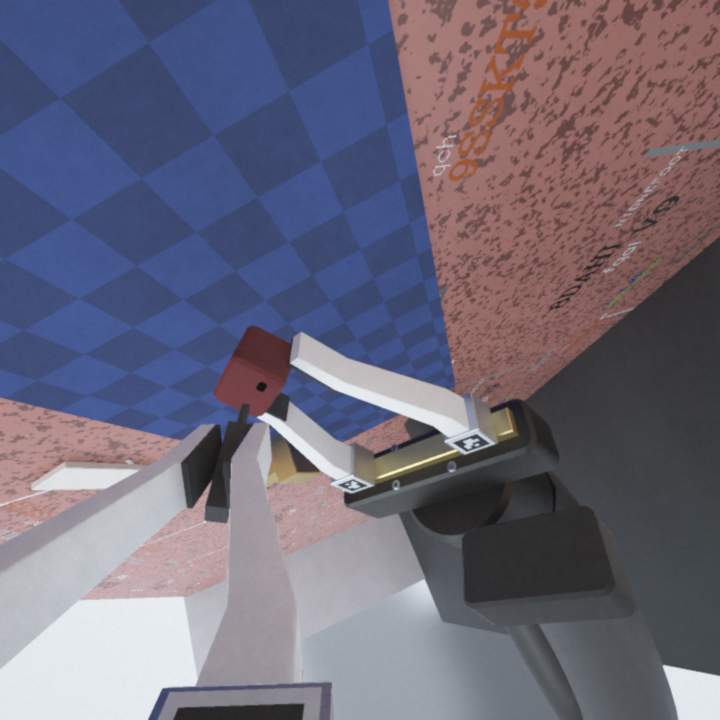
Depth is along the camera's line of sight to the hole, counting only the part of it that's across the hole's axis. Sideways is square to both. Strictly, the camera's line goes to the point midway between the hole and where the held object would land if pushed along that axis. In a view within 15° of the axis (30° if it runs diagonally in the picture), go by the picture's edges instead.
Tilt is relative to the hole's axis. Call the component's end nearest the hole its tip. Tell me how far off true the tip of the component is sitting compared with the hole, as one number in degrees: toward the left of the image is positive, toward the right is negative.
6.9°

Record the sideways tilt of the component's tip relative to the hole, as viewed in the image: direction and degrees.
Left, 6.9°

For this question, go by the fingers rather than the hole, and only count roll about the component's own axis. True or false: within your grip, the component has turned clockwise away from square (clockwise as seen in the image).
True

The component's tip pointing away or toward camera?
away

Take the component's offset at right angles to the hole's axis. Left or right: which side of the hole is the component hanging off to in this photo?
left

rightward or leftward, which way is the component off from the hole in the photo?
leftward

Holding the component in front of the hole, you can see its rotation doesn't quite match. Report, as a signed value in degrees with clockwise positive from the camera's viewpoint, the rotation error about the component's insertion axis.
-15.0 degrees

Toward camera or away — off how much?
0.9 mm away from the camera.
